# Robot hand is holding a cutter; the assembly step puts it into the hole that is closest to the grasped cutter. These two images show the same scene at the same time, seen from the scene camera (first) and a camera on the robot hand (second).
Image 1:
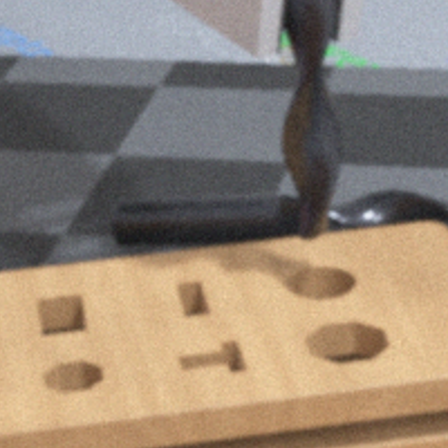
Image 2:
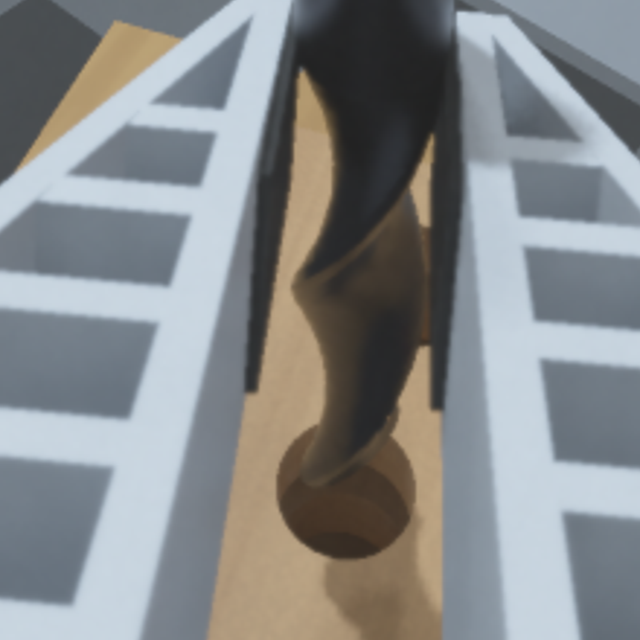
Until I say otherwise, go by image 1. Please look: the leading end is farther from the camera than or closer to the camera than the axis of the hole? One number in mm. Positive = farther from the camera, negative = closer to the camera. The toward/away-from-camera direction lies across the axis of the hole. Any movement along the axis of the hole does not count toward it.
2.1
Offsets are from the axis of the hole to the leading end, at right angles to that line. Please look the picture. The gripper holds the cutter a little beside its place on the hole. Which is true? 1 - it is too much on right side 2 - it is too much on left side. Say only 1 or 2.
2
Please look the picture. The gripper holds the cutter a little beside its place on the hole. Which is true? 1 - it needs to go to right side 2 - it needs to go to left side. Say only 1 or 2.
1
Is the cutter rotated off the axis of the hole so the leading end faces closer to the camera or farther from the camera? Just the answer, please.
closer
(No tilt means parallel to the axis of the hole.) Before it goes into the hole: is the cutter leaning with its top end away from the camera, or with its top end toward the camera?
away
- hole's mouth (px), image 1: (321, 282)
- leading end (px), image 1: (314, 229)
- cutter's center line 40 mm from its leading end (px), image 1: (307, 46)
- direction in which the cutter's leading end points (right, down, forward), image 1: [0.05, 0.90, 0.43]
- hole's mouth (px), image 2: (346, 486)
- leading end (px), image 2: (350, 439)
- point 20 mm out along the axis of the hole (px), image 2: (356, 365)
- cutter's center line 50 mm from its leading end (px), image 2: (368, 94)
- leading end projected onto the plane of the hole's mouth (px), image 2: (345, 508)
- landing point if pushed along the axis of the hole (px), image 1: (316, 278)
